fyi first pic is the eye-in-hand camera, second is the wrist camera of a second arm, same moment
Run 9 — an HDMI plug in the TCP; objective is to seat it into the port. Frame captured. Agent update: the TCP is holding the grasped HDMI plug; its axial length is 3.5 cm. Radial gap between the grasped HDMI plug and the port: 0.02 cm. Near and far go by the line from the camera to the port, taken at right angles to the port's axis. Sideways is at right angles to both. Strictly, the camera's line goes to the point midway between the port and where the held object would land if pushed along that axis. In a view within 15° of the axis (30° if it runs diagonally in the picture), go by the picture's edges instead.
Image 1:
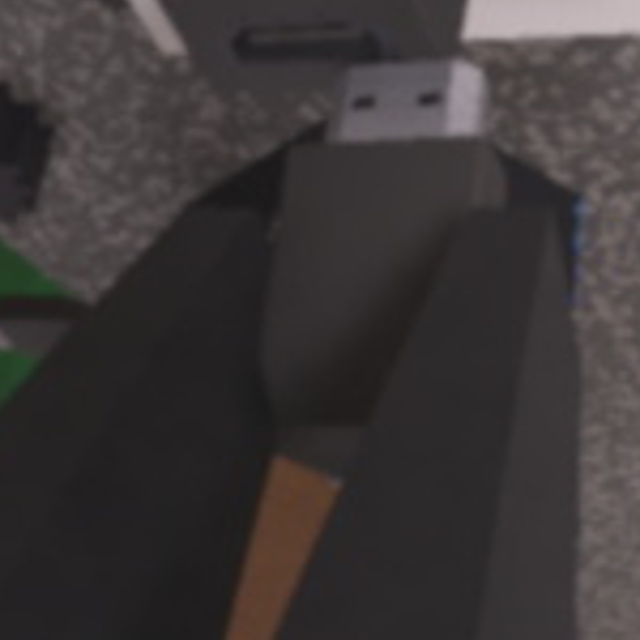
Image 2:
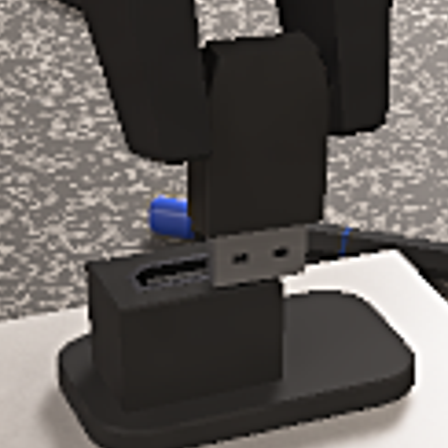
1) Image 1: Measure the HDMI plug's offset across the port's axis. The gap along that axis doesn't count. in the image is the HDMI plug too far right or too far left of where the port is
too far right
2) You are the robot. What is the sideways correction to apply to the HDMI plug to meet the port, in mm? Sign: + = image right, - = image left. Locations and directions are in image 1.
-10 mm
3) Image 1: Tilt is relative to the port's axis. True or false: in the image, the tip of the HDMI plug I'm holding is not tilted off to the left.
False
